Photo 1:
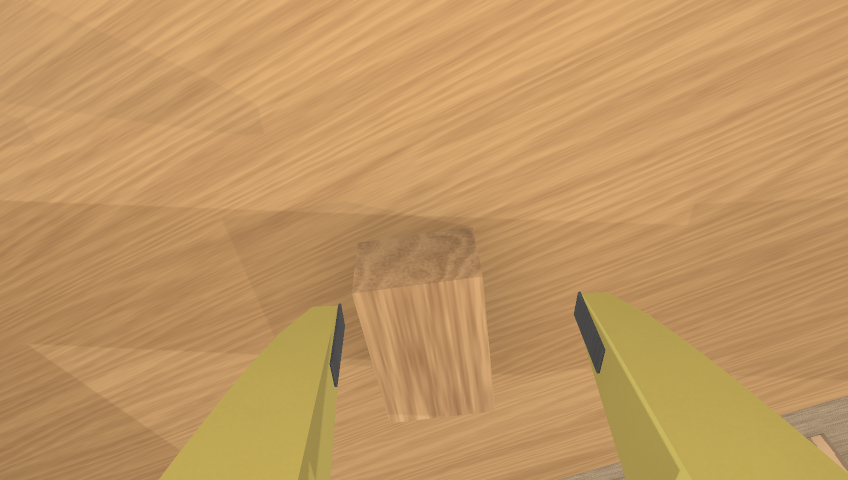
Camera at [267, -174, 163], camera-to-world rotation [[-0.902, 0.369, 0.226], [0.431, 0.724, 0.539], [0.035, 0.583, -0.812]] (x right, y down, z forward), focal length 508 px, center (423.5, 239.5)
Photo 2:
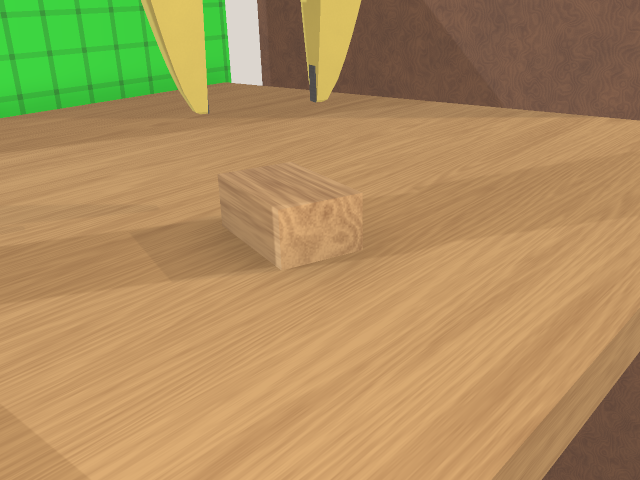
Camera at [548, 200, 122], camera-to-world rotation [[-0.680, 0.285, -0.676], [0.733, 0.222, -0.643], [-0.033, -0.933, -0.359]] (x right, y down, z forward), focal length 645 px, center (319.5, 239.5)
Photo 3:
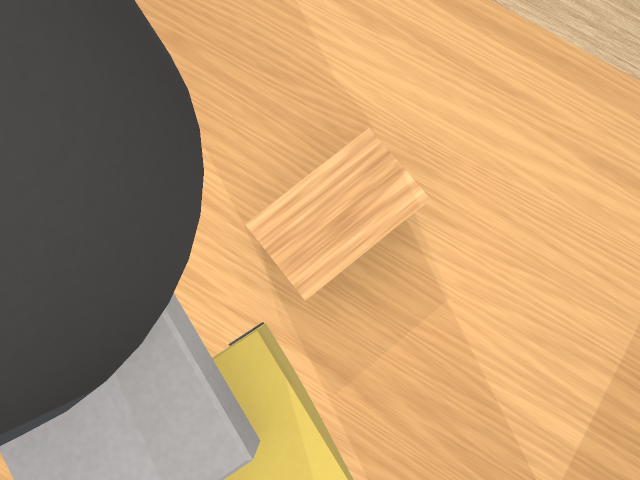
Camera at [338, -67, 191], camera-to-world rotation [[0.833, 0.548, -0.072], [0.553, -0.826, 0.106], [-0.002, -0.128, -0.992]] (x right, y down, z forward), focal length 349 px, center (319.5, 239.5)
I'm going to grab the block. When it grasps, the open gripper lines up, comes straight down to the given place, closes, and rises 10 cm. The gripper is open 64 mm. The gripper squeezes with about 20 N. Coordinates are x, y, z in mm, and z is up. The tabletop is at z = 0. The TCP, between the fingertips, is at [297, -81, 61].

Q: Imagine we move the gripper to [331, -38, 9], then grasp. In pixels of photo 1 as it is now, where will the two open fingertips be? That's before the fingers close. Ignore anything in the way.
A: [338, 323] and [491, 315]

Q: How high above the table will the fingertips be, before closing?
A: 9 mm

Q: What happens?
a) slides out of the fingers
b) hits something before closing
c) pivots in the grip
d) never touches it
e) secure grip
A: e

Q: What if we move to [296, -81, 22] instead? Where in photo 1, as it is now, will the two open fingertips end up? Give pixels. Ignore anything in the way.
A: [355, 233] and [545, 223]

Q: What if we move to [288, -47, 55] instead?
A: [425, 362] and [628, 352]
